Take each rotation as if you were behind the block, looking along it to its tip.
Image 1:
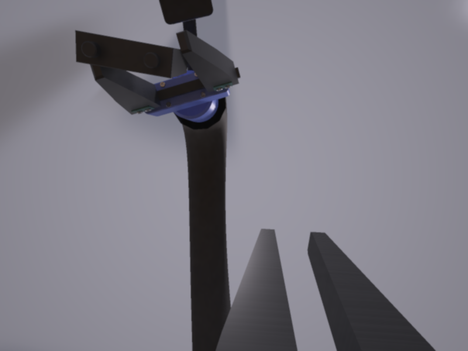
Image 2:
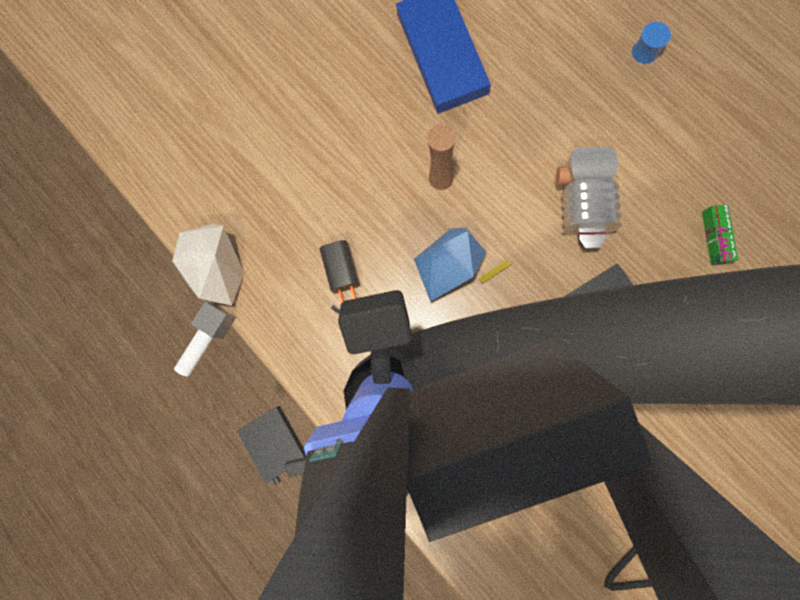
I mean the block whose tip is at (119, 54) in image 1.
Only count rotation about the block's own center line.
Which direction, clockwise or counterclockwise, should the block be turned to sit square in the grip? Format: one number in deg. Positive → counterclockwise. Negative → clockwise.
-25
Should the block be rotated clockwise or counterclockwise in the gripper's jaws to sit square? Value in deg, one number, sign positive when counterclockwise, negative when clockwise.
-25
